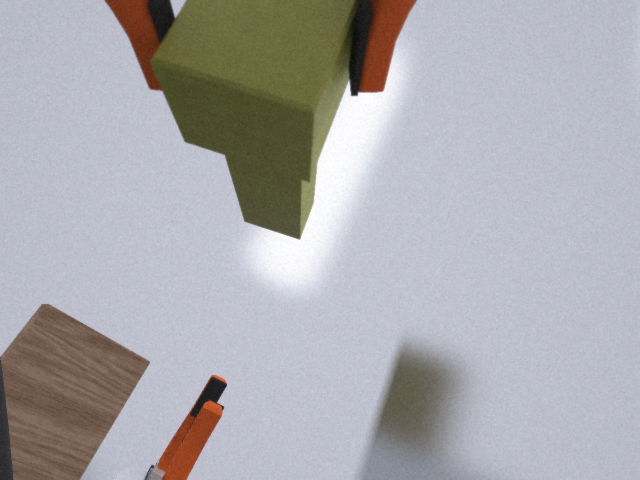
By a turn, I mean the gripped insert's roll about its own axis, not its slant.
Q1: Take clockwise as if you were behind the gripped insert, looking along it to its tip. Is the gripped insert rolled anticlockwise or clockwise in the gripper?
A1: clockwise
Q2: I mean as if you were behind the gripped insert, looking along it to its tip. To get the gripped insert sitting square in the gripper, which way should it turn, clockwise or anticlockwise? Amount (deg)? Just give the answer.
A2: 20.0 degrees anticlockwise
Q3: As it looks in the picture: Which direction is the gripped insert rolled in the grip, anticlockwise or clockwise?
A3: clockwise
